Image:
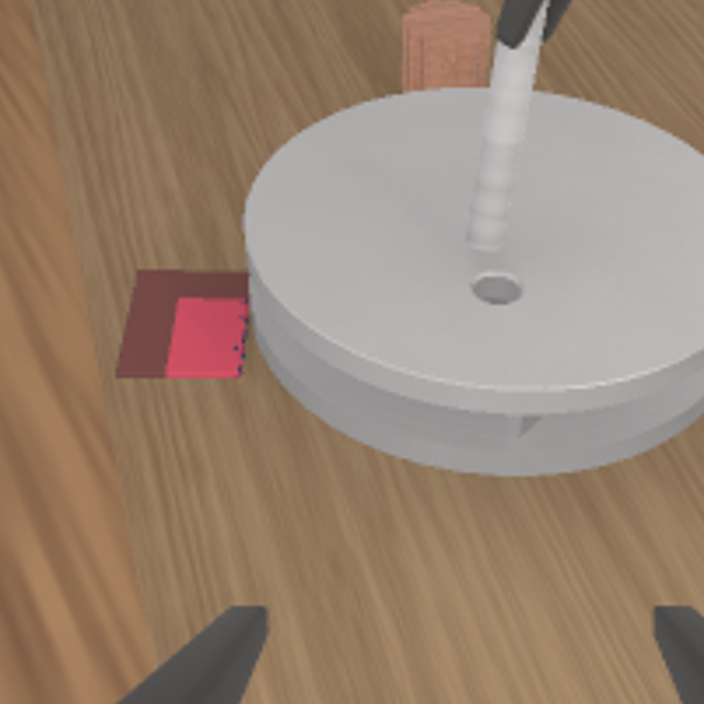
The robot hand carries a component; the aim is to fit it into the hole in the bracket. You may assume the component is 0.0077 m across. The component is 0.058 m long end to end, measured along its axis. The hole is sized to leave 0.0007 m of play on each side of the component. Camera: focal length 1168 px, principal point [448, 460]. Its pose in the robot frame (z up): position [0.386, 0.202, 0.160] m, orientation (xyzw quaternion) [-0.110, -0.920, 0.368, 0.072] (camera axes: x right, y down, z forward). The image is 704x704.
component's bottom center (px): [483, 242]
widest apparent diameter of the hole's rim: 47 px
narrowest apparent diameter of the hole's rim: 29 px
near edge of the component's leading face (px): [483, 250]
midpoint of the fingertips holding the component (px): [520, 41]
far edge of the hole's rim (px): [498, 273]
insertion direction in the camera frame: [-0.05, 0.69, 0.72]
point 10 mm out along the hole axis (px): [501, 244]
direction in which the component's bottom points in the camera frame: [-0.15, 0.83, 0.54]
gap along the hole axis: 3.1 mm
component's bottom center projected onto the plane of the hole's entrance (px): [482, 255]
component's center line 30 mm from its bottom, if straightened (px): [496, 102]

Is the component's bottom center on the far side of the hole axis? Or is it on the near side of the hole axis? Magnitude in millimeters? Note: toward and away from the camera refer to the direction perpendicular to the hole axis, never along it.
far side, 9.9 mm

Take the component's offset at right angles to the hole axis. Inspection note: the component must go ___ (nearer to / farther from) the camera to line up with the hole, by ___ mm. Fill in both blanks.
Nearer to, 9.9 mm

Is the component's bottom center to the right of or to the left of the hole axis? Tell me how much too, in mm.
left, 3.4 mm

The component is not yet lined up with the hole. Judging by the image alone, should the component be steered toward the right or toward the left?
Toward the right

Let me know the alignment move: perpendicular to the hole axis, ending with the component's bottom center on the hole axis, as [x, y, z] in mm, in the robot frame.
[0.1, 10.5, 0.0]

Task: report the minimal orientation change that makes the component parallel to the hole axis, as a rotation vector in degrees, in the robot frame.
[-11, 9, 0]

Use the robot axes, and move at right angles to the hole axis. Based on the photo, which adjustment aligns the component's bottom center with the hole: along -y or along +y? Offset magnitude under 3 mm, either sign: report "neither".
+y

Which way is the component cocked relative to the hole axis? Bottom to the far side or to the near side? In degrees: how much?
near side, 13 deg

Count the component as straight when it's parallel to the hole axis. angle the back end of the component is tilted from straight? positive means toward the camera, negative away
-13°

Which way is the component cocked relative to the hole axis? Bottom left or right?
left

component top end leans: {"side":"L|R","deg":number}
{"side":"R","deg":4}

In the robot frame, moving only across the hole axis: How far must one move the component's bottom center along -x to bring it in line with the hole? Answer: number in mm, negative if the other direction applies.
-0.1
